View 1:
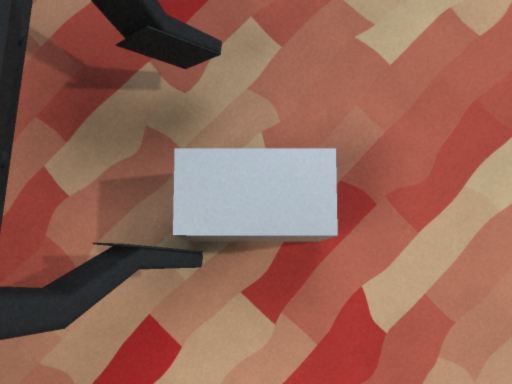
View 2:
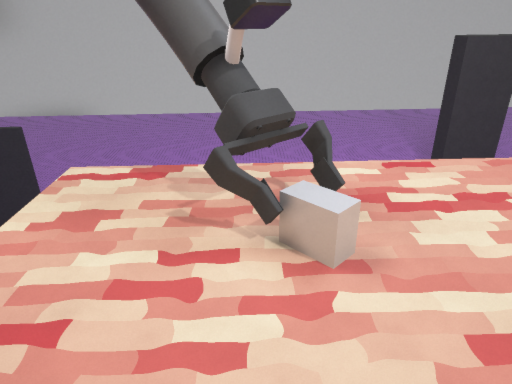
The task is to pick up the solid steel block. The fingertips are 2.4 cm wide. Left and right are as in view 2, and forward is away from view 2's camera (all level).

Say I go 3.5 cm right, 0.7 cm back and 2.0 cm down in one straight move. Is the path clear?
No
